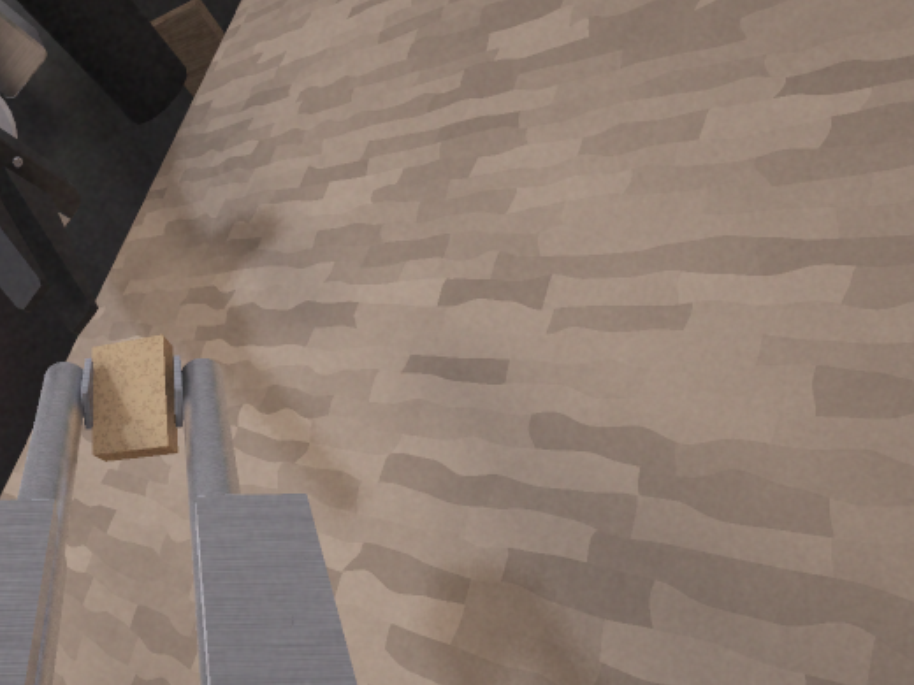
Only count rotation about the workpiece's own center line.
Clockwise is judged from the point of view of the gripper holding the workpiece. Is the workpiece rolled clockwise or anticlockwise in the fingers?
anticlockwise
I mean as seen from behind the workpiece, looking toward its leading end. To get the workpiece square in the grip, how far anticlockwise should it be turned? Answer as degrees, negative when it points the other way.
-18.2
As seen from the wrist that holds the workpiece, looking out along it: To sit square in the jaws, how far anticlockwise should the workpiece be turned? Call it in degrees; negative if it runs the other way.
-18.2
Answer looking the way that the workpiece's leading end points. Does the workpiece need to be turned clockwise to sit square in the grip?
yes
